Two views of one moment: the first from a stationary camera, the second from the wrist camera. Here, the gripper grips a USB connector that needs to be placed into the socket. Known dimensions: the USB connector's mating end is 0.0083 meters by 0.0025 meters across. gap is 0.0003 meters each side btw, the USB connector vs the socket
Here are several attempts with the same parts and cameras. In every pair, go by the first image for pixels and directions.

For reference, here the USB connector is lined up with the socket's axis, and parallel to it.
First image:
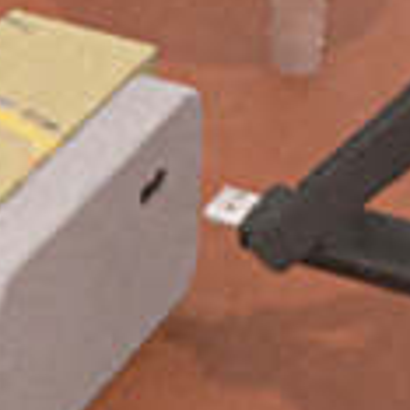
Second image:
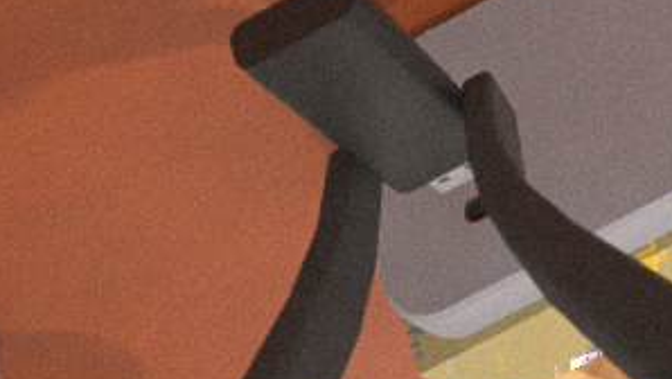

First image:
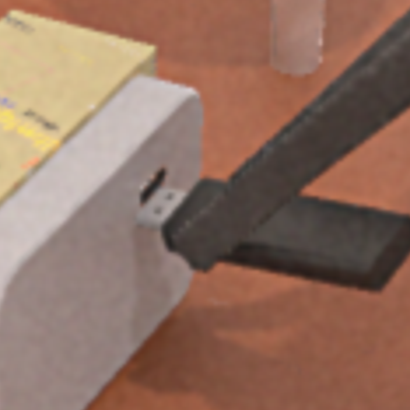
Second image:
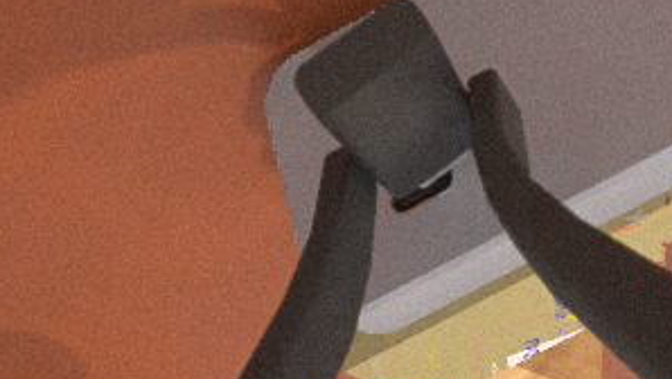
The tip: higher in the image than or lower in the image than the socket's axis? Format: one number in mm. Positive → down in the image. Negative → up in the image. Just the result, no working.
3.2

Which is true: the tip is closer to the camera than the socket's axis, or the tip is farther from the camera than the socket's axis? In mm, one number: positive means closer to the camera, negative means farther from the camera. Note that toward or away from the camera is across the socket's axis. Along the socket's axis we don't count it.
2.4

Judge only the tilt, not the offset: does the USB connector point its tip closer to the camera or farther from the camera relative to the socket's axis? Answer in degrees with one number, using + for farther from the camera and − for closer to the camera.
15

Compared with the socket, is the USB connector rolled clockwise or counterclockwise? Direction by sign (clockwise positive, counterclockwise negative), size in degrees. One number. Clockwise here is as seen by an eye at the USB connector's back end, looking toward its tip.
-13

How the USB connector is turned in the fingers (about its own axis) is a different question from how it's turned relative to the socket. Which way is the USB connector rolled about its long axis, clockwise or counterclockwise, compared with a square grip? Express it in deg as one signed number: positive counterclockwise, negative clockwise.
12
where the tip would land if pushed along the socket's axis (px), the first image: (141, 204)
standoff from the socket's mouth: 1.4 mm

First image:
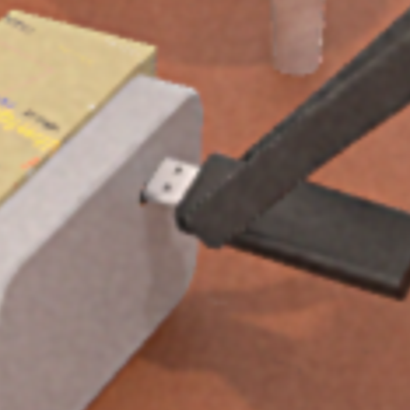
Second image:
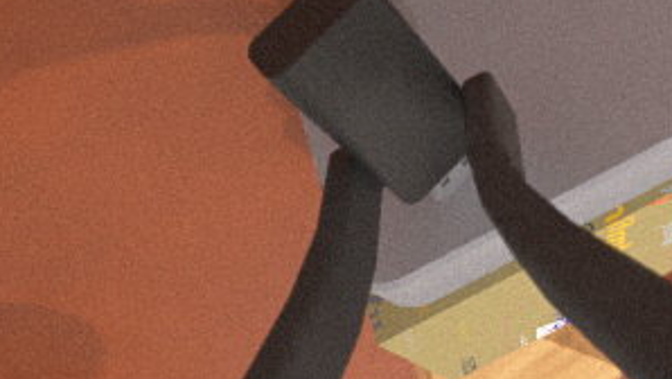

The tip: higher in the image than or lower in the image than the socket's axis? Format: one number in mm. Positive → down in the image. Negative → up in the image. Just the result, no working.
-1.3

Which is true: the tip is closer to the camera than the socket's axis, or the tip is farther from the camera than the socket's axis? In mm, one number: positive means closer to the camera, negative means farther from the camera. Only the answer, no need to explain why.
0.9

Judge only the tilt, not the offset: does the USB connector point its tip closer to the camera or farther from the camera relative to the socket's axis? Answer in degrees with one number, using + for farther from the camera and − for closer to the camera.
2

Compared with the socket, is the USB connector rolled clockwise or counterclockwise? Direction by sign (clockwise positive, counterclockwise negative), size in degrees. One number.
-21

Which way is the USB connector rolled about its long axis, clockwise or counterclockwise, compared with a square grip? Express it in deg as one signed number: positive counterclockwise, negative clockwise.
21
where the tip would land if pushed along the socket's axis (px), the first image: (153, 177)
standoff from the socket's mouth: 0.3 mm

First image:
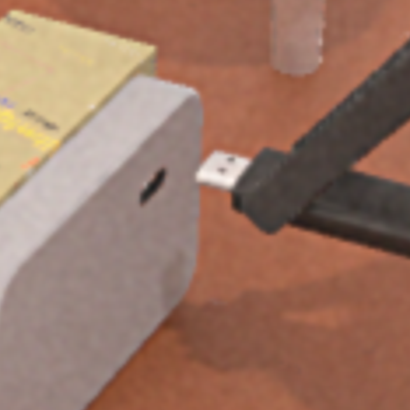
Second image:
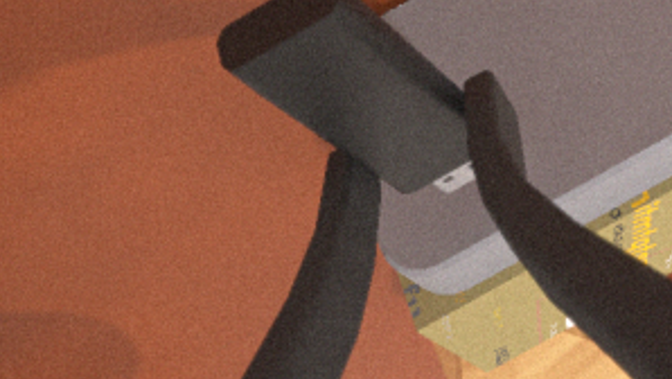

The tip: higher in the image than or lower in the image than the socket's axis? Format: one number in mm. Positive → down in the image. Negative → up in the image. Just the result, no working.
-5.0

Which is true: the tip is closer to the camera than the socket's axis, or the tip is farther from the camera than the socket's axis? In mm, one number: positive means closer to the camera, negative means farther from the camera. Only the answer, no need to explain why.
1.6

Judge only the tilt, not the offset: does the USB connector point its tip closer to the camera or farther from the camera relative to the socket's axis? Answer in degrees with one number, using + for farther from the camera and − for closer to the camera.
-3

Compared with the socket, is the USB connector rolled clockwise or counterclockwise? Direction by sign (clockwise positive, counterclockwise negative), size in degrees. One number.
2

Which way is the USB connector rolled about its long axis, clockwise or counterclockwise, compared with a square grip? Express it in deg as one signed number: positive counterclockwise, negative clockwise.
0
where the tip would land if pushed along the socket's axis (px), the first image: (157, 153)
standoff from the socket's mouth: 8.2 mm

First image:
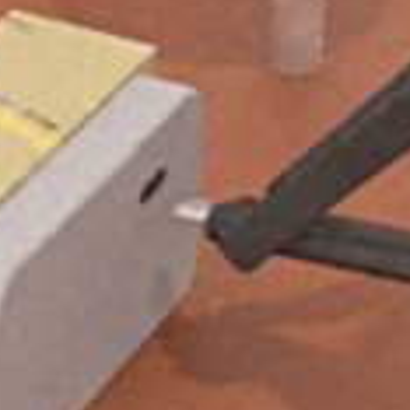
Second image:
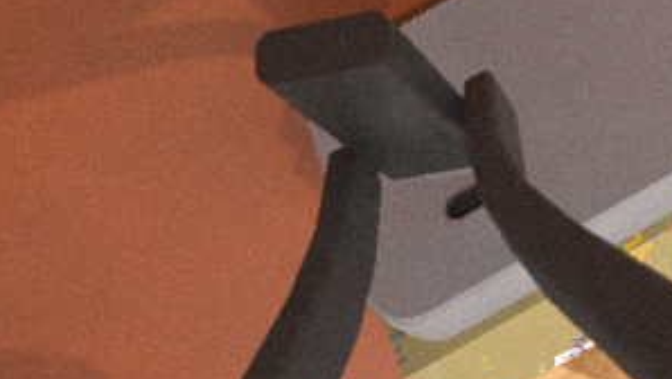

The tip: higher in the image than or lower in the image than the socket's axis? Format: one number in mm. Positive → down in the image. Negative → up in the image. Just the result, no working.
2.2

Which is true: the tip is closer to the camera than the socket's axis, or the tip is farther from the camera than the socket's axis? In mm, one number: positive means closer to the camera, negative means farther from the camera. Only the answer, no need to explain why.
-1.3

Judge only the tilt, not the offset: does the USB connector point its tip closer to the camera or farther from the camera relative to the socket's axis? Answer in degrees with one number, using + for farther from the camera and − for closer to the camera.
6

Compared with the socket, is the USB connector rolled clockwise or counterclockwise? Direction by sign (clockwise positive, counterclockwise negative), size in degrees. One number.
19

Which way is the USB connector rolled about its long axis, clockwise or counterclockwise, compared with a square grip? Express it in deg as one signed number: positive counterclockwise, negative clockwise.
-17
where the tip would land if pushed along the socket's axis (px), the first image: (152, 200)
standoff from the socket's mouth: 5.7 mm
